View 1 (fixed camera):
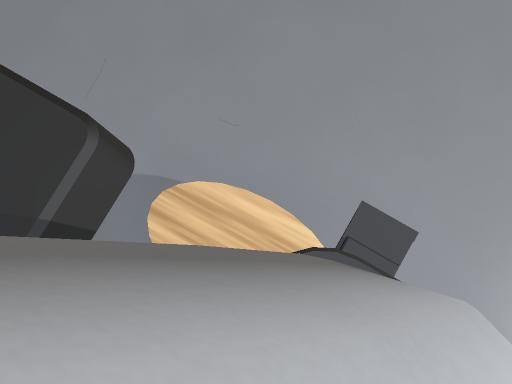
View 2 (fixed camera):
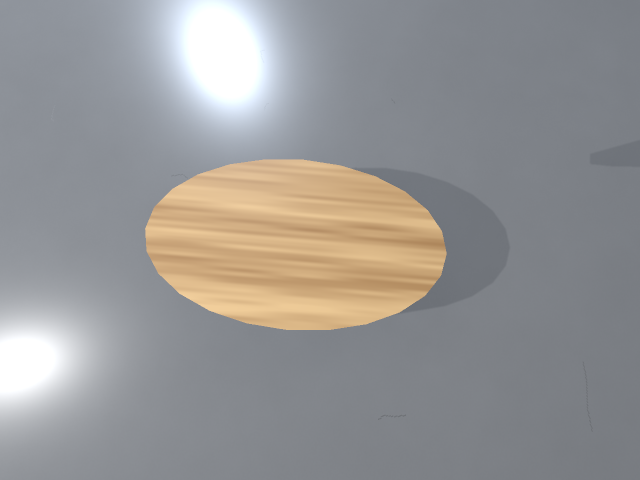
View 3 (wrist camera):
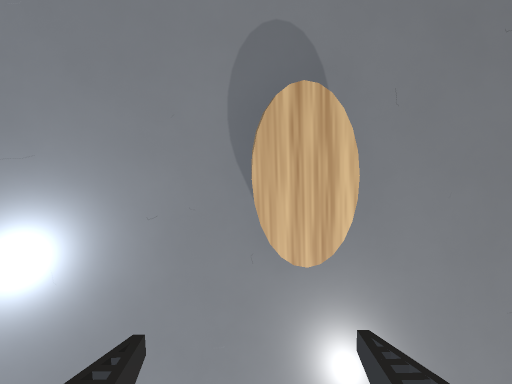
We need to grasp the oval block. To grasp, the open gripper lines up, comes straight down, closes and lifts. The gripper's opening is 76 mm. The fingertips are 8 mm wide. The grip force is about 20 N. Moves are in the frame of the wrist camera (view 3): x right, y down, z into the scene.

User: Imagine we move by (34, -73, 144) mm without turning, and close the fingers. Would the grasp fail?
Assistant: No

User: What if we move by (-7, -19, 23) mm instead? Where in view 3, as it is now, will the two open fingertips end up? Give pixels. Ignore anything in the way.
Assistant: (145, 277) and (326, 274)

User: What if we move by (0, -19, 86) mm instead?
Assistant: (187, 253) and (318, 251)

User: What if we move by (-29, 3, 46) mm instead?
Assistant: (112, 312) and (271, 309)

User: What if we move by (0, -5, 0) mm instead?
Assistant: (145, 329) and (356, 325)

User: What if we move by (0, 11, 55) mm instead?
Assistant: (176, 323) and (328, 320)

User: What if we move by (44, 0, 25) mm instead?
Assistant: (266, 321) and (444, 317)
